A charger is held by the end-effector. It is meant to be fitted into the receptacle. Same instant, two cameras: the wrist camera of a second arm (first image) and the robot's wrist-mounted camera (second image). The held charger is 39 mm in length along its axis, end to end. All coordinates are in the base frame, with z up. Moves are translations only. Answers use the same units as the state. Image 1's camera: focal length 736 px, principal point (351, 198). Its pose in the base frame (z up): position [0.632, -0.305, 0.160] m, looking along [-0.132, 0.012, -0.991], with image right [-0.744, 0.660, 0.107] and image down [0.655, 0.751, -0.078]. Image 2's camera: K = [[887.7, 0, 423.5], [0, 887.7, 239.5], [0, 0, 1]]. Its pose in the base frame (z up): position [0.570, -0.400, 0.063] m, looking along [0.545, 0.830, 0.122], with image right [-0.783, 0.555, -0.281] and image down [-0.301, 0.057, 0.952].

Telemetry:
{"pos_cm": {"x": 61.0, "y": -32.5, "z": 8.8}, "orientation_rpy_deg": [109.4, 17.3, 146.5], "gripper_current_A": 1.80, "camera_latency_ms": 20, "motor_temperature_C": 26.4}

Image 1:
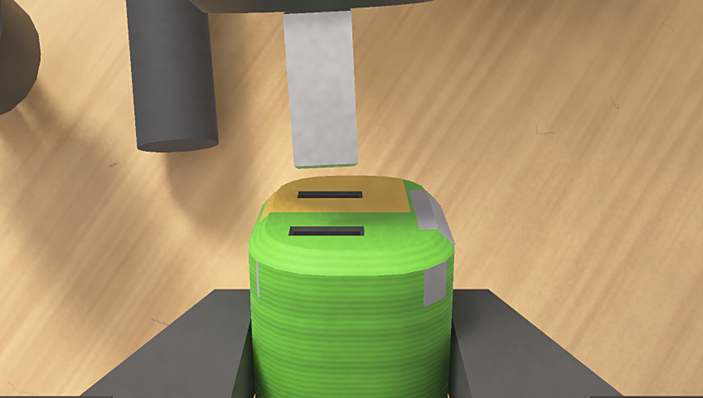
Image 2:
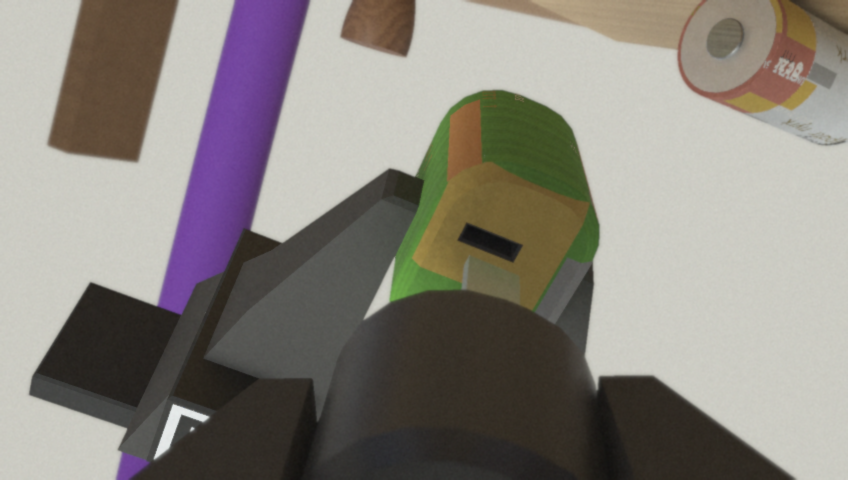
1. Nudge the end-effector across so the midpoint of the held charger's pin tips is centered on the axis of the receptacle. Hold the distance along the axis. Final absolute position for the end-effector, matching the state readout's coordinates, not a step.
{"x": 61.0, "y": -32.5, "z": 8.8}
